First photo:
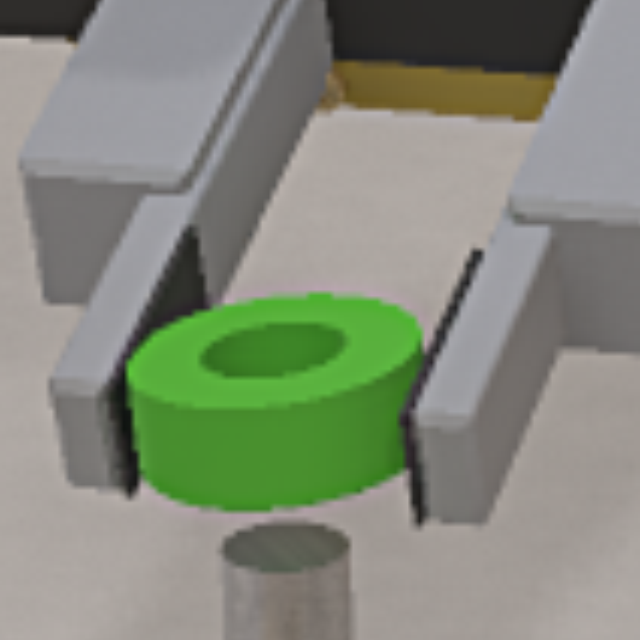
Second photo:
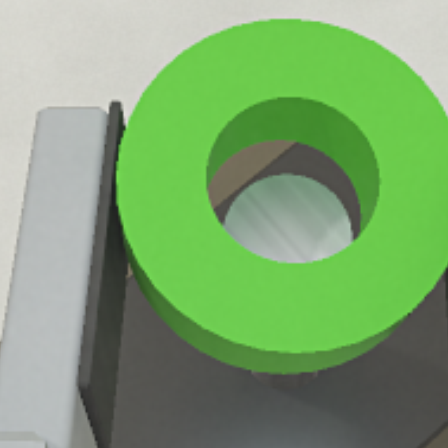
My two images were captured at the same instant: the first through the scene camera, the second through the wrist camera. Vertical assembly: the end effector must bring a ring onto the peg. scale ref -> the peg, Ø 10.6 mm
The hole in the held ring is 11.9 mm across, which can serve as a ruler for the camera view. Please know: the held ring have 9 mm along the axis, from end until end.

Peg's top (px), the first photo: [285, 546]
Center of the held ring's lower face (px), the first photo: [287, 452]
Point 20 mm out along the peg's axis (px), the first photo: [275, 314]
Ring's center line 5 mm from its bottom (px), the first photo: [279, 394]
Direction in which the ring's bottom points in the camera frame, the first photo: [0.13, 0.90, 0.41]
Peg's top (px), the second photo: [287, 236]
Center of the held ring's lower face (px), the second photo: [282, 214]
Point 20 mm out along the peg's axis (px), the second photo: [288, 162]
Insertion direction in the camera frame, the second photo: [-0.01, 0.29, 0.96]
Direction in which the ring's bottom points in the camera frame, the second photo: [-0.09, 0.32, 0.94]
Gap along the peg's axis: 8.1 mm
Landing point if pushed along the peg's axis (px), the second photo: [282, 240]
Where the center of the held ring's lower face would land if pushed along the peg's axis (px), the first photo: [291, 545]
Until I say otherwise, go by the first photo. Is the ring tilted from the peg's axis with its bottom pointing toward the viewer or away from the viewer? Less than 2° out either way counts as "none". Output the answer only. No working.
none
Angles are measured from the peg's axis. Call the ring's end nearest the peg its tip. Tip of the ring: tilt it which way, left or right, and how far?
5° to the left
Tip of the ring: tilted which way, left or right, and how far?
5° to the right
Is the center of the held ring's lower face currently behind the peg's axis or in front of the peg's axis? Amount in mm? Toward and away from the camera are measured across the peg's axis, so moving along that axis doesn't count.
Behind, 0.2 mm
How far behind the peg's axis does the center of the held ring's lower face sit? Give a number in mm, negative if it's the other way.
0.2
